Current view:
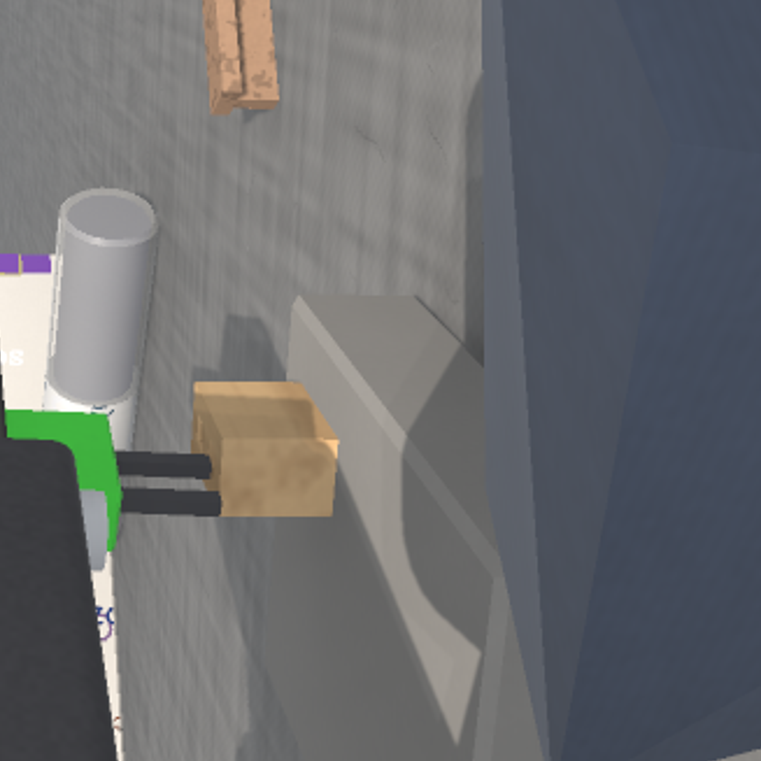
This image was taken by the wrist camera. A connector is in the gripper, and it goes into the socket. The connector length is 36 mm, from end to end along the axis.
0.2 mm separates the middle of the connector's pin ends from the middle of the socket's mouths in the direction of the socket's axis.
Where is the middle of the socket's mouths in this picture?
[205, 446]

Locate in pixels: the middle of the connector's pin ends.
[214, 485]

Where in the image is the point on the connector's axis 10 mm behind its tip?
[99, 480]

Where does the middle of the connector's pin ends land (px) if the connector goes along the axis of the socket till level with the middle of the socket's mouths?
[217, 485]

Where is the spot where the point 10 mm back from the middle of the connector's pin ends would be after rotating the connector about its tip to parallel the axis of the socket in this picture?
[99, 484]

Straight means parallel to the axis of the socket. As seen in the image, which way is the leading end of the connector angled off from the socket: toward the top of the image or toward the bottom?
bottom

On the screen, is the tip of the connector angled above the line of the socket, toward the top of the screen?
No

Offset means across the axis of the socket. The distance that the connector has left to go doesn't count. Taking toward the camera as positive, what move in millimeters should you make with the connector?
-4.2 mm

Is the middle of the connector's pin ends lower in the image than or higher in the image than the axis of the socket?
Lower

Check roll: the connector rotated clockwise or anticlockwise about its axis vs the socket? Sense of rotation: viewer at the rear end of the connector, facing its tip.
Clockwise

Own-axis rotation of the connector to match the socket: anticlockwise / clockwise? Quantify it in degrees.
11 degrees anticlockwise
